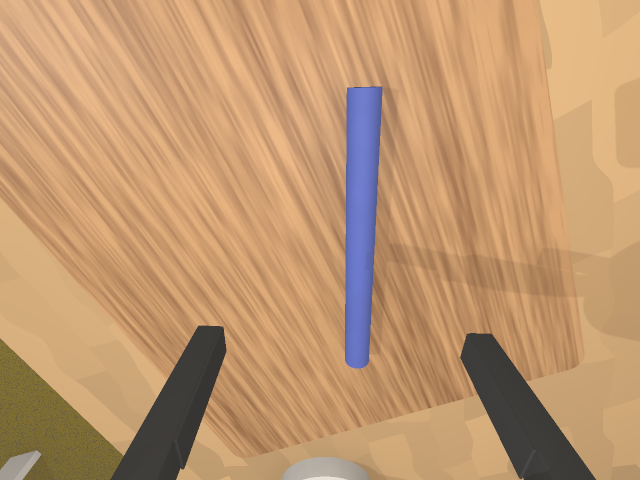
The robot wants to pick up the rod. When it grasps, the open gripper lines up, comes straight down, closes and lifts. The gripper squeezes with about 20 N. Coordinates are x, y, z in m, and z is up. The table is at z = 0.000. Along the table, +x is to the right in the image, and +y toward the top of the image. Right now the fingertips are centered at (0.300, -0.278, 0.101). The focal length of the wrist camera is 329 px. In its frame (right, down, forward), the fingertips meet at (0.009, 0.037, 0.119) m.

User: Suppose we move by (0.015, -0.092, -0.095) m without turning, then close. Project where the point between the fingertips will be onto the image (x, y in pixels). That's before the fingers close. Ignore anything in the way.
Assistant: (353, 345)

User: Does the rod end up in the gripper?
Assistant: Yes.

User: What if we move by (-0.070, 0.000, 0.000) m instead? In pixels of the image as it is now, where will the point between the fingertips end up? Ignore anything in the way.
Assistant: (150, 340)

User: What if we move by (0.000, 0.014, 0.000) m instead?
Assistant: (345, 312)

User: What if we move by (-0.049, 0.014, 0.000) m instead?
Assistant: (203, 309)

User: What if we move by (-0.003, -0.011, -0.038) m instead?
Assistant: (331, 303)

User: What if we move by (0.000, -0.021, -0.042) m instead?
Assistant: (338, 314)

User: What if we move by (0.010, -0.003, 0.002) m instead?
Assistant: (371, 352)

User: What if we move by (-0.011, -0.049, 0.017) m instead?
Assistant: (314, 472)

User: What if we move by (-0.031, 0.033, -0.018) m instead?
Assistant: (259, 237)
